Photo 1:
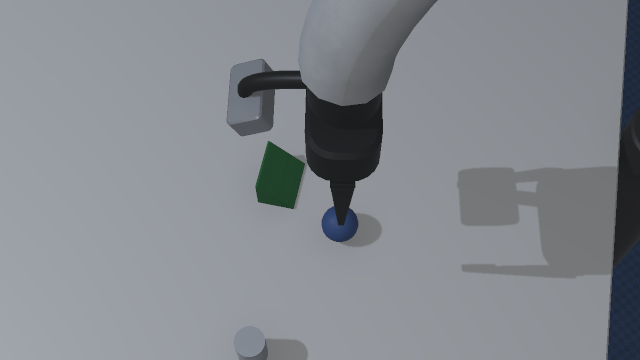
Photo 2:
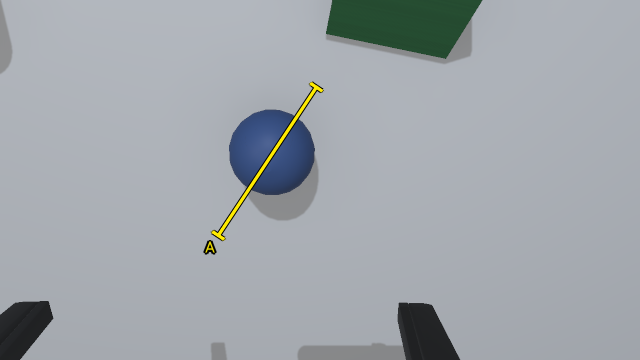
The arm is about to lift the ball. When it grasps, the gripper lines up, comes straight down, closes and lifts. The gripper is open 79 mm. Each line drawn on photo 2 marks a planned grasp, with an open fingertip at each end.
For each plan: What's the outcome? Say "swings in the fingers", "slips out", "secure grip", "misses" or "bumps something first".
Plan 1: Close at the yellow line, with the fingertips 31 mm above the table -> slips out
